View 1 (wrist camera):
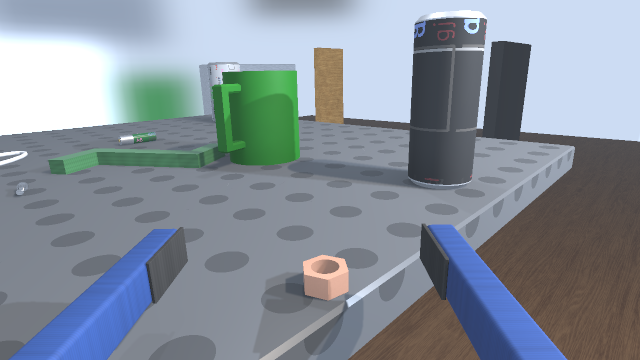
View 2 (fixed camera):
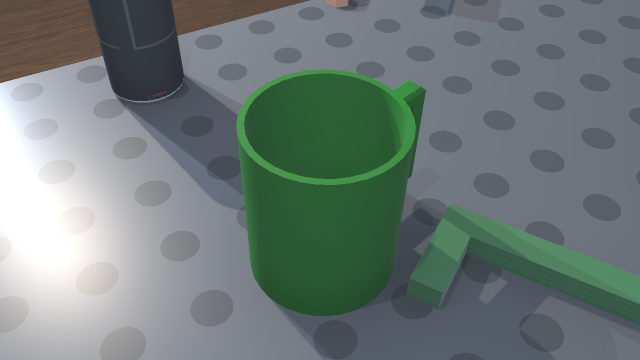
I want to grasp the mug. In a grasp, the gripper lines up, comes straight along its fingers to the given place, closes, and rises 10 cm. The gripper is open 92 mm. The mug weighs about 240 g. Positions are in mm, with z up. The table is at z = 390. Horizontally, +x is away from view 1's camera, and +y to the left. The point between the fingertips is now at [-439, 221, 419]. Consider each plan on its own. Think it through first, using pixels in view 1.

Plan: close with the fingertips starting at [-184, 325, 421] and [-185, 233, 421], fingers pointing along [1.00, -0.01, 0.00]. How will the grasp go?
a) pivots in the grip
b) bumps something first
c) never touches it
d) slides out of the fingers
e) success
Open fingertips: [215, 137] and [301, 135]
Their height above the table: 31 mm
Way in: clear.
The fingers overlap it by 27 mm from their tips.
Width at the pads: 28 mm
Once gripped, the pads press on it head-on.
Weight: about 240 g
Center of mass: [259, 122]
The pads can hold that.
Answer: e

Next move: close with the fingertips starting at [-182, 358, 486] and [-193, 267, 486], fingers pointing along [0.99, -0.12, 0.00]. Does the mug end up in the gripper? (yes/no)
Open fingertips: [177, 74] and [265, 72]
Their height above the table: 96 mm
Way in: clear.
Between the pads: nothing. They close 3 mm to the side of it.
Answer: no

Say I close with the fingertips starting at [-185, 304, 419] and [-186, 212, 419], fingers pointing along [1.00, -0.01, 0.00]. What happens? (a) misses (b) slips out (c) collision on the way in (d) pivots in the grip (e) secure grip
Open fingertips: [235, 138] and [321, 137]
Their height above the table: 29 mm
Way in: a finger hits the mug at [227, 149].
Answer: c
